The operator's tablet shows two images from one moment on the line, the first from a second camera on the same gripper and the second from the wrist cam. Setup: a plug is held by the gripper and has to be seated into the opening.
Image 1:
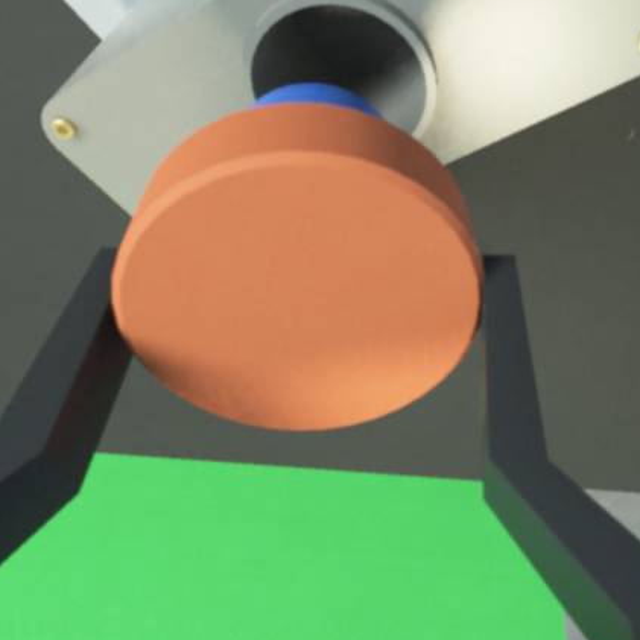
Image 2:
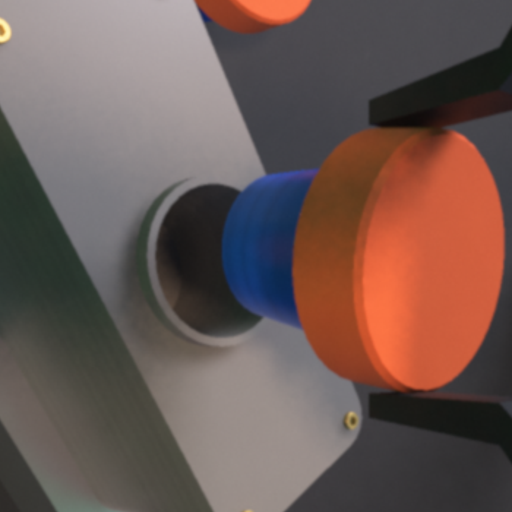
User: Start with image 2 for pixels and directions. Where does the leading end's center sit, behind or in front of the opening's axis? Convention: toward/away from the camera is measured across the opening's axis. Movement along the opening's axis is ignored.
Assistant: in front
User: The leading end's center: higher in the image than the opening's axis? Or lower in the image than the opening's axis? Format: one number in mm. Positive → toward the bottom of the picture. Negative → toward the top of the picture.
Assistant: -2
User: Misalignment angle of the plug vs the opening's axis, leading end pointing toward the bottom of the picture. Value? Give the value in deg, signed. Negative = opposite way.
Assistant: -9
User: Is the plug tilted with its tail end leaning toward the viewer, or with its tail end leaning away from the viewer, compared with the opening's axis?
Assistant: away
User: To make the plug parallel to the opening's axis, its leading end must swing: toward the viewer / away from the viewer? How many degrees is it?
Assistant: away, 4°
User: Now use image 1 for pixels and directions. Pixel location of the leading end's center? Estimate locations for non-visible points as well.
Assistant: (315, 160)
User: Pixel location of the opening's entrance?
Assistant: (339, 89)
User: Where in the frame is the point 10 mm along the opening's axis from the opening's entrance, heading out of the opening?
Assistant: (331, 118)
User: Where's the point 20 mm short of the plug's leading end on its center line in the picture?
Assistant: (311, 232)
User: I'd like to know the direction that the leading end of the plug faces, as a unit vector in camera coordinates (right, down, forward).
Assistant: [-0.14, -0.58, 0.80]
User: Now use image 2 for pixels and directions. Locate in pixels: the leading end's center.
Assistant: (275, 246)
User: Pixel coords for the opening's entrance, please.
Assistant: (222, 261)
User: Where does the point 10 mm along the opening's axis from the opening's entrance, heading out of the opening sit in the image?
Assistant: (254, 258)
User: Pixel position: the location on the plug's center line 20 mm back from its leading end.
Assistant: (359, 255)
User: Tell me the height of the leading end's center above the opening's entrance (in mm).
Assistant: 19 mm
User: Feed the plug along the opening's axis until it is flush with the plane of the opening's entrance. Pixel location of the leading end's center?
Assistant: (212, 252)
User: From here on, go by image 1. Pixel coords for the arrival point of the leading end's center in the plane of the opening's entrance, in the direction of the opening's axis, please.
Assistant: (332, 100)
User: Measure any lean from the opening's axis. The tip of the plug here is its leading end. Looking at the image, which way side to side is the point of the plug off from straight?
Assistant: Left
